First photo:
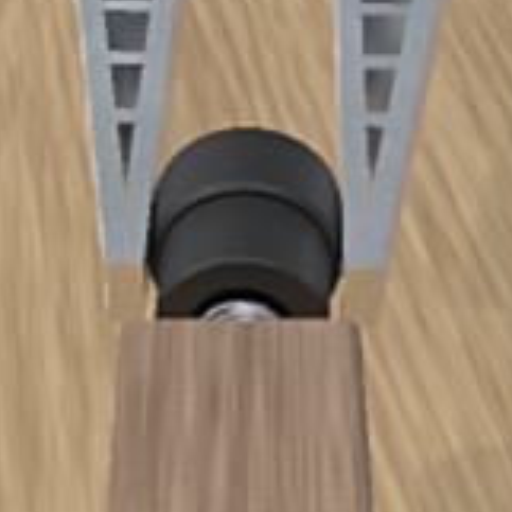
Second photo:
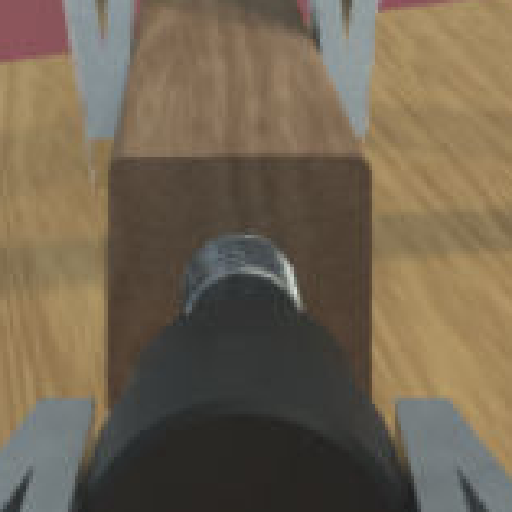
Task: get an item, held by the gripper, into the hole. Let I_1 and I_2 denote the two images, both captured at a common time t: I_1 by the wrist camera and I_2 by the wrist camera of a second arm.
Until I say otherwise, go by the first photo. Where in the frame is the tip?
[240, 337]
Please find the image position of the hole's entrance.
[241, 330]
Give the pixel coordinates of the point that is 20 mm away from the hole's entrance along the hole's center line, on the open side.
[235, 460]
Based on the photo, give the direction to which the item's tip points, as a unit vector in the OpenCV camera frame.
[0.00, -0.55, 0.83]
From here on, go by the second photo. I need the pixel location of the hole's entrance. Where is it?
[244, 420]
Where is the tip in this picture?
[243, 329]
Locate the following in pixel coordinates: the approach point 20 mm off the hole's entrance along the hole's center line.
[244, 326]
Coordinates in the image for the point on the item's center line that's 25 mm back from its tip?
[235, 242]
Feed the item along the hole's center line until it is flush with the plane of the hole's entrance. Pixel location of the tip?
[243, 361]
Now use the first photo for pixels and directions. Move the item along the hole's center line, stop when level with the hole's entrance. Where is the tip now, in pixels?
[242, 296]
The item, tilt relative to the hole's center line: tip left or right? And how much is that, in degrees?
left, 2°
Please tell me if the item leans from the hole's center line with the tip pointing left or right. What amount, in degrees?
left, 2°
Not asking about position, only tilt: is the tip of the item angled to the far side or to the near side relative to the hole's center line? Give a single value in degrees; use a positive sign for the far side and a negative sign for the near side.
-2
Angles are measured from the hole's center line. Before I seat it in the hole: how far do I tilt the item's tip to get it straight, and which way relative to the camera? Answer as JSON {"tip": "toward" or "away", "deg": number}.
{"tip": "away", "deg": 2}
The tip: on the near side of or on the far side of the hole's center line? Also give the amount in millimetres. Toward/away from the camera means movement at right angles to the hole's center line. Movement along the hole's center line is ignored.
near side, 4.5 mm
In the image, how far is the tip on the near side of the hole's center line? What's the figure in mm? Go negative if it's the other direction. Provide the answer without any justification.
4.5
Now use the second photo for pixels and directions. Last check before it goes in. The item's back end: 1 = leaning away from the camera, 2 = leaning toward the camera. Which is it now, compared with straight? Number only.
1
